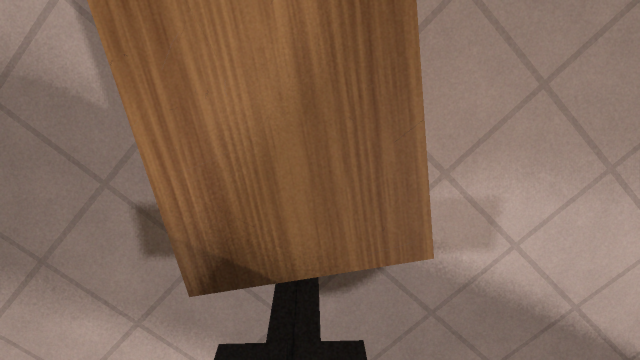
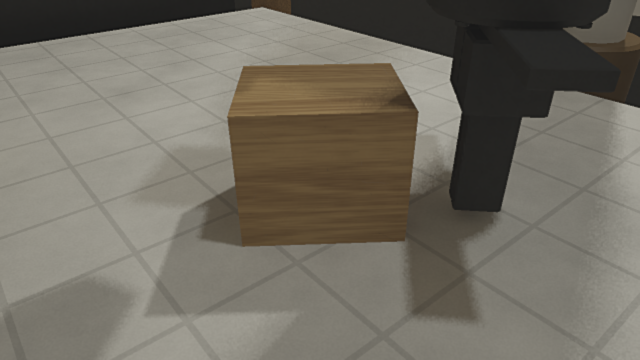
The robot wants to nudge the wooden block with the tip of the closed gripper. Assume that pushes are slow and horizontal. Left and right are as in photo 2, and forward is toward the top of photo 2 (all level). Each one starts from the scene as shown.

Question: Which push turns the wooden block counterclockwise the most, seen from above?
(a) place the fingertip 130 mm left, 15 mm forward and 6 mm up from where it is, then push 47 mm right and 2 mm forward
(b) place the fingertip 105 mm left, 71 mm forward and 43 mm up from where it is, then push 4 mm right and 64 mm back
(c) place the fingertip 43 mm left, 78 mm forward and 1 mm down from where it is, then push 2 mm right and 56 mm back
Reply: (b)
